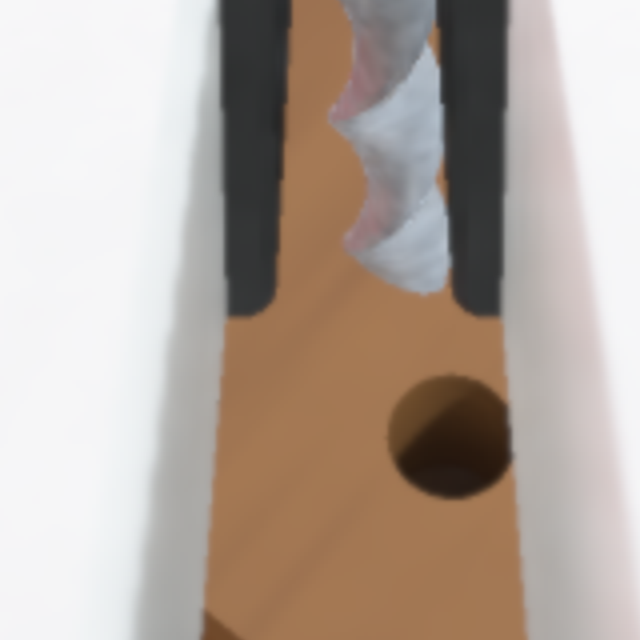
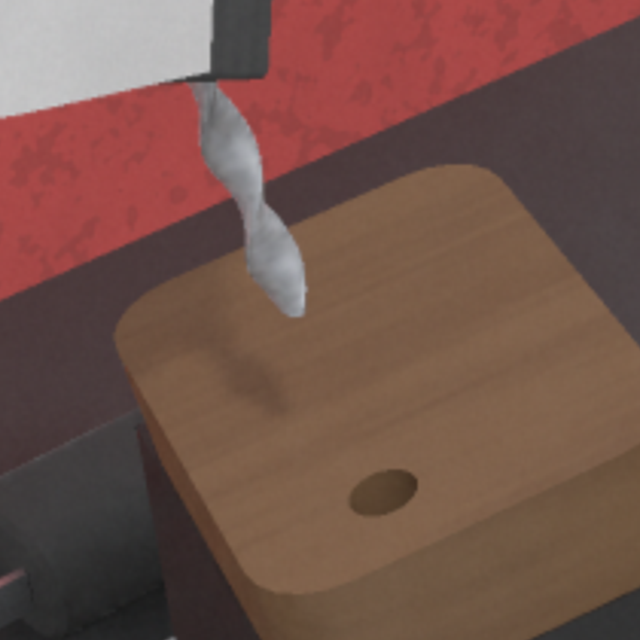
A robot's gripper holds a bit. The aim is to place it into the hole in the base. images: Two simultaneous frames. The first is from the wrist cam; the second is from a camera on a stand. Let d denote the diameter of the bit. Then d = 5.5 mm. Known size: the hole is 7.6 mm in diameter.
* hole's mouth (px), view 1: [451, 436]
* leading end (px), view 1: [397, 261]
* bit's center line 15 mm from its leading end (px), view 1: [387, 126]
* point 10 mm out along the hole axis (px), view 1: [456, 371]
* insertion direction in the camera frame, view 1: [0.00, 0.56, 0.83]
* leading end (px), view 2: [291, 305]
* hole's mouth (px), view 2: [383, 492]
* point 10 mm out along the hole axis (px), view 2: [356, 418]
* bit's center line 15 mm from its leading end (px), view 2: [243, 185]
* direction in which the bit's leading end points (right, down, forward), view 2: [0.26, 0.83, 0.50]
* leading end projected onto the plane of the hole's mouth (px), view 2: [356, 487]
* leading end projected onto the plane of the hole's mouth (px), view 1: [393, 434]

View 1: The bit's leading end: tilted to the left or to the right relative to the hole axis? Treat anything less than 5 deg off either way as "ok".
ok

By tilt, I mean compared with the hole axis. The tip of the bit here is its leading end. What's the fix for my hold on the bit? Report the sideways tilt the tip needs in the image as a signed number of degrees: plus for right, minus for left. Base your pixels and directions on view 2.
-2°

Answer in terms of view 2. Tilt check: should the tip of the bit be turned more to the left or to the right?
left
